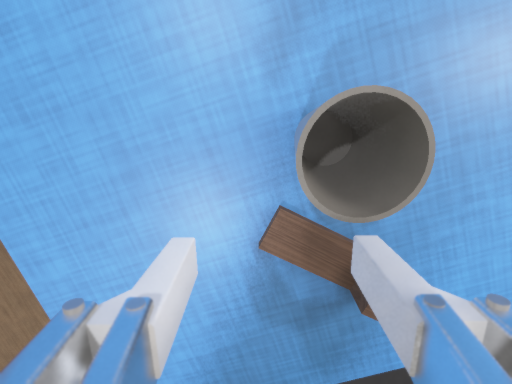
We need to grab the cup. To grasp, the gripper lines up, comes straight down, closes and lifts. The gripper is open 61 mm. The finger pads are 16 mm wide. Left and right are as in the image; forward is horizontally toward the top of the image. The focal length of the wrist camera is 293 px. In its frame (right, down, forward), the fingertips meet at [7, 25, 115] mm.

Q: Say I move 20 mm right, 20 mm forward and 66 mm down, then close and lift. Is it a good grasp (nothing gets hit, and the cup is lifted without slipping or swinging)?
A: Yes

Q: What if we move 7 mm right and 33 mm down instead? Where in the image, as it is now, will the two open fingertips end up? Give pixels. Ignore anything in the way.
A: [223, 224] and [345, 223]

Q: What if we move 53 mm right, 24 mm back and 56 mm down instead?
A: [305, 247] and [408, 245]

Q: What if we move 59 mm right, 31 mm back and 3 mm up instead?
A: [343, 328] and [492, 326]

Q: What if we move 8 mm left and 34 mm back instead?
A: [181, 327] and [325, 326]

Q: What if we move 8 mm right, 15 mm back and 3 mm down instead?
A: [220, 285] and [367, 283]

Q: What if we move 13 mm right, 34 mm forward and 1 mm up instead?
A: [228, 172] and [399, 169]

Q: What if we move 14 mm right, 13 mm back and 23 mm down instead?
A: [236, 257] and [364, 255]

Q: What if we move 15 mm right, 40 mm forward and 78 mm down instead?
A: [243, 134] and [343, 133]
